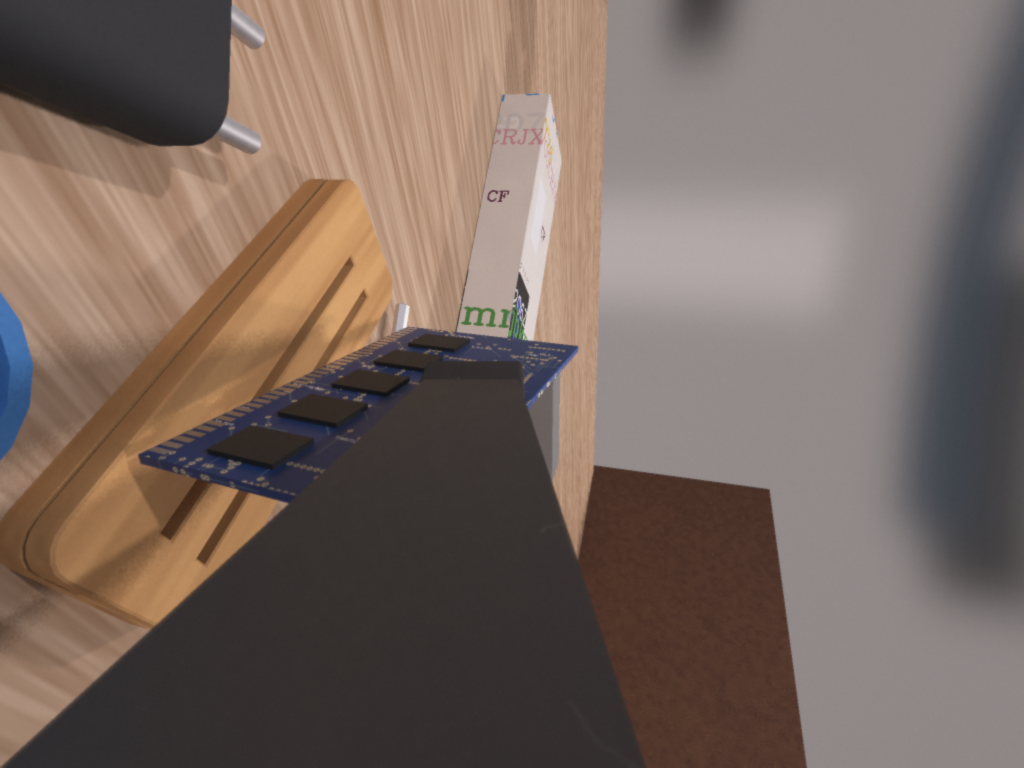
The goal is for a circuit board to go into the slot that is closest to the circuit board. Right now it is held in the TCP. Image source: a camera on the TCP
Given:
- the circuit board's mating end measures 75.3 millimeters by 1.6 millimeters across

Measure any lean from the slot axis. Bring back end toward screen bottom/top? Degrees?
Toward screen top, 2°

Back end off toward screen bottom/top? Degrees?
Toward screen bottom, 2°

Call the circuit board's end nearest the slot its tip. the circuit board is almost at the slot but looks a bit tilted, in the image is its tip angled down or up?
its tip is angled up.

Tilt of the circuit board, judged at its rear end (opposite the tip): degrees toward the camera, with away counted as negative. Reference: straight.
6°

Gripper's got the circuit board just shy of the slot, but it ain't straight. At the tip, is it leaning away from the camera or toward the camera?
Away

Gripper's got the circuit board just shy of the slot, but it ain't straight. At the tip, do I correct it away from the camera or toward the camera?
Toward

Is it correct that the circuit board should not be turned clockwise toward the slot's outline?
Yes

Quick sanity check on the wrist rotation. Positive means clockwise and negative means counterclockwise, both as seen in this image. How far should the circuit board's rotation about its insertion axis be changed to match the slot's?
-28°

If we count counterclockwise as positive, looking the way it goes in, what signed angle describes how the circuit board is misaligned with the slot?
-28°
